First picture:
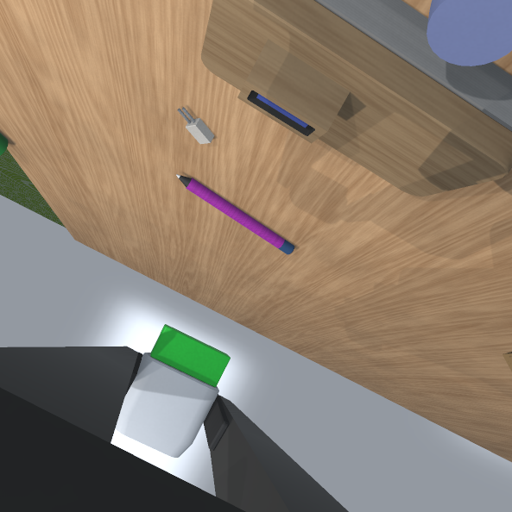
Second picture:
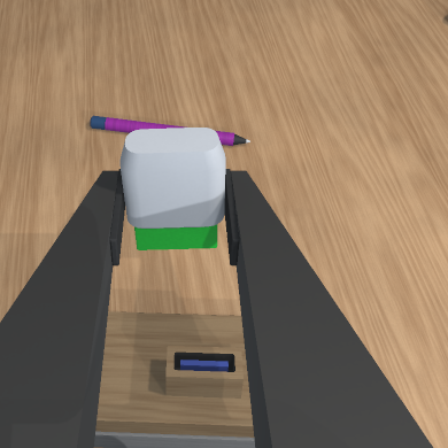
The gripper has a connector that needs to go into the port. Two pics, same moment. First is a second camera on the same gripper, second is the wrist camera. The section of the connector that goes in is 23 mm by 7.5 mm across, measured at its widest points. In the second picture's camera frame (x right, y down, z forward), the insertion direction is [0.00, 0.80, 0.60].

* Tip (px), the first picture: (197, 340)
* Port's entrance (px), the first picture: (280, 114)
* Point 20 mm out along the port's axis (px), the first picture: (249, 171)
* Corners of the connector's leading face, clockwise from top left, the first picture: (164, 323), (227, 354), (231, 357), (165, 325)
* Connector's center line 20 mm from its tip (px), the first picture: (169, 395)
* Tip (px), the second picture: (177, 240)
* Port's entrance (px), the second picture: (204, 361)
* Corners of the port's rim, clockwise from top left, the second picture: (174, 351), (234, 354), (235, 372), (173, 370)
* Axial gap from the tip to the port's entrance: 75.4 mm
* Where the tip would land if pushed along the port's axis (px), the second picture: (176, 387)
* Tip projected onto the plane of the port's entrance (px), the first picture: (321, 119)
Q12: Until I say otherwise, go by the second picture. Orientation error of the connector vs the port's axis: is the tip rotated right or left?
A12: Right
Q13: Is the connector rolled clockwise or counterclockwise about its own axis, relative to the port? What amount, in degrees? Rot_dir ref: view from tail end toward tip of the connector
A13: 2° counterclockwise
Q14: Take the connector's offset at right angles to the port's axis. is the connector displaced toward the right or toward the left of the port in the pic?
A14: toward the left
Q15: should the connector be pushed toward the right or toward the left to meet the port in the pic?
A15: toward the right
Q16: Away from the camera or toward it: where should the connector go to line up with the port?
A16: Away from it
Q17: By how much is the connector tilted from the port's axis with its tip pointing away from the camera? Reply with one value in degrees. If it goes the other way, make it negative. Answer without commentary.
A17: 3
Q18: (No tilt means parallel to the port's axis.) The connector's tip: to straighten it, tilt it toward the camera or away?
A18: Toward, by 3°.
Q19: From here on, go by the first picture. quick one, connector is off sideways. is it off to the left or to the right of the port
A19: to the right
